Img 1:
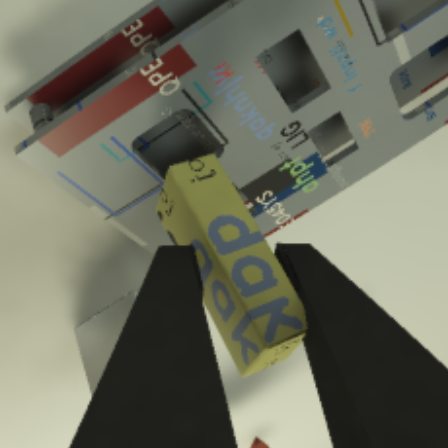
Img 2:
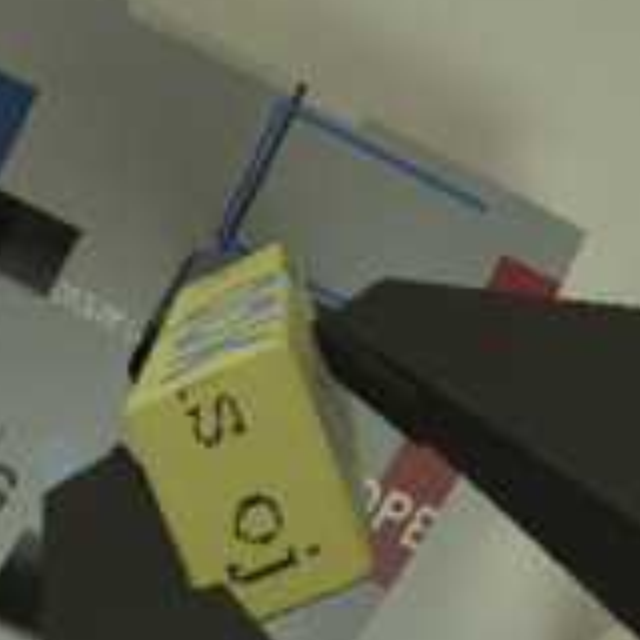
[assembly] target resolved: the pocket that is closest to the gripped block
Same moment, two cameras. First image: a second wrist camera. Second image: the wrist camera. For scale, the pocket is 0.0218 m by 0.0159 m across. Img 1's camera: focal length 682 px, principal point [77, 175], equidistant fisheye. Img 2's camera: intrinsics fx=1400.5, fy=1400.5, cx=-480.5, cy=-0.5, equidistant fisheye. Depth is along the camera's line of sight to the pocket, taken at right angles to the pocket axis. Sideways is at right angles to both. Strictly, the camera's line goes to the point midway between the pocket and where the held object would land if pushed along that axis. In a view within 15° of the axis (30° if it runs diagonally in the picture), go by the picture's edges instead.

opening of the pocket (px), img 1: [179, 148]
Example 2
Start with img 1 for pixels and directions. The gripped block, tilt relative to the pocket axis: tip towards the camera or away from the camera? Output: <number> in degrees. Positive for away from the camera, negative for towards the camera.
-9
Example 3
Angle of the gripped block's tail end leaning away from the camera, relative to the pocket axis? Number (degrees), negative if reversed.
9
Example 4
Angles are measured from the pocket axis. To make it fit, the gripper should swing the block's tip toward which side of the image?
Right
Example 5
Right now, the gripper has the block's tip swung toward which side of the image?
Left
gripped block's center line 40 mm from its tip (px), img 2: [251, 480]
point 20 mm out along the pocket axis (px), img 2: [284, 417]
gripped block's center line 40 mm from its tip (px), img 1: [271, 341]
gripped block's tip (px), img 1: [183, 181]
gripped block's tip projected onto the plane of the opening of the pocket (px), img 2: [253, 331]
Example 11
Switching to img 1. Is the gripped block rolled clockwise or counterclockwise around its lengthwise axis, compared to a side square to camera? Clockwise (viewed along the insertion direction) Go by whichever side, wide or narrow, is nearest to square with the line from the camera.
clockwise
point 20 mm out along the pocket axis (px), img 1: [210, 217]
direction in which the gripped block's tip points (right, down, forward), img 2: [0.52, 0.03, 0.86]
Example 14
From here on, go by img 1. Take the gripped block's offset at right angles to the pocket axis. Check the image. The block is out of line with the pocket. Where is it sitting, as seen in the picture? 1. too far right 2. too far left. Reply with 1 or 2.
2
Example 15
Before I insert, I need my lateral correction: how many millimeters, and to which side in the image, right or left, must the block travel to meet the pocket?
2.1 mm, right
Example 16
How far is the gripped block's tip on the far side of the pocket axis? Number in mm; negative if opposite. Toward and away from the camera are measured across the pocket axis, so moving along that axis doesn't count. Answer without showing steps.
1.6
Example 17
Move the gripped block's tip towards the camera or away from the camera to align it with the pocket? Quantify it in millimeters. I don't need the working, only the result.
towards, 1.6 mm
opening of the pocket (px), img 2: [250, 358]
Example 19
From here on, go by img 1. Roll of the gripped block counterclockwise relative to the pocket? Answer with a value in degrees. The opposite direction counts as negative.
-37
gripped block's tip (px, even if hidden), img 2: [265, 350]
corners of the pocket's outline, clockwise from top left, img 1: [125, 144], [187, 104], [228, 152], [172, 187]
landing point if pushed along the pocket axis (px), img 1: [172, 156]
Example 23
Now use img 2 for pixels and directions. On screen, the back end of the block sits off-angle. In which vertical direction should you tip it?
Down
